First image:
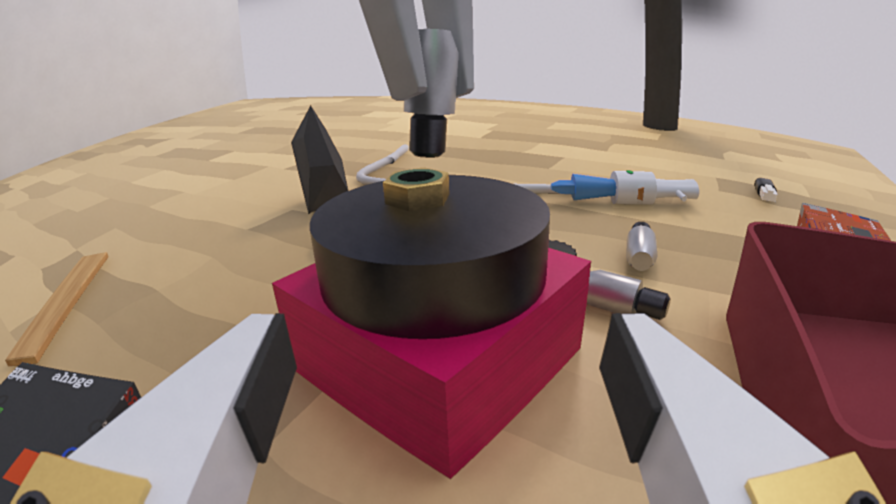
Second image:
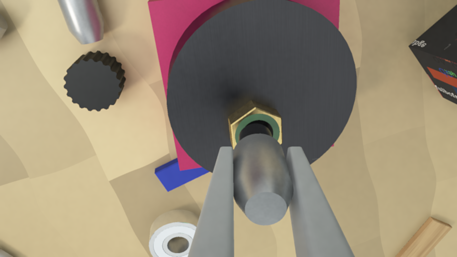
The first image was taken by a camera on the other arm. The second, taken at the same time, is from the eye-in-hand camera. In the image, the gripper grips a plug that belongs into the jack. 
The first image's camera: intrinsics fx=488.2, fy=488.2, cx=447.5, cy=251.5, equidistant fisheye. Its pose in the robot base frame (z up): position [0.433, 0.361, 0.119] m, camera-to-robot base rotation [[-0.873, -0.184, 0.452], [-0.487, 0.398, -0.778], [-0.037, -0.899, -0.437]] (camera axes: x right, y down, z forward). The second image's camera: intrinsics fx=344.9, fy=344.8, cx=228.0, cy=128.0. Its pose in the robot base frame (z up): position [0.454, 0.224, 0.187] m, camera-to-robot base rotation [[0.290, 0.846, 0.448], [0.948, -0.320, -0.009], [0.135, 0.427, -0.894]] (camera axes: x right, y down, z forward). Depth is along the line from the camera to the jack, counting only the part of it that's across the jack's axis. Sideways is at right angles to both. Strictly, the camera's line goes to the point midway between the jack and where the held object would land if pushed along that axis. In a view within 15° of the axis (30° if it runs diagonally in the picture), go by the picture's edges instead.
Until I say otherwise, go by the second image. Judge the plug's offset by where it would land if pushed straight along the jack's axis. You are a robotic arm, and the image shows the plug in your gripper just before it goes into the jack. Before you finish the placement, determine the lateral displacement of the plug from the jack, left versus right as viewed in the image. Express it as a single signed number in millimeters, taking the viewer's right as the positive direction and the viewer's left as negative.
-1.2 mm
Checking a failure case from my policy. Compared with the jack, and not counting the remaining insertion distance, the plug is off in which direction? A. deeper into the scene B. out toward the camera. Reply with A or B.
B
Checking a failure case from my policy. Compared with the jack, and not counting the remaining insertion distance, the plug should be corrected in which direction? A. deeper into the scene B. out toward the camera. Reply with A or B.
A
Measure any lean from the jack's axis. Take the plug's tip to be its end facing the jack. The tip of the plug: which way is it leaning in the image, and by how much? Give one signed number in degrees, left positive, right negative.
-7.3°
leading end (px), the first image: (427, 155)
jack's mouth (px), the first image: (416, 176)
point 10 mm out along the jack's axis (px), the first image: (414, 146)
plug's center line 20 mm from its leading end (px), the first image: (430, 93)
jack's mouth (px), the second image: (257, 134)
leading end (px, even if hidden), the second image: (254, 136)
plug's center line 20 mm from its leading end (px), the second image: (259, 166)
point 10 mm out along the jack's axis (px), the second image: (263, 147)
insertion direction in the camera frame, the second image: [-0.14, -0.43, 0.89]
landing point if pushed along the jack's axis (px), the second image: (251, 128)
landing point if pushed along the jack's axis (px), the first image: (428, 176)
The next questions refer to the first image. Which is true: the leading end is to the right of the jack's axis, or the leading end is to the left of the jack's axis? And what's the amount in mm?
3.9 mm right
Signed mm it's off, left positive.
-3.9 mm
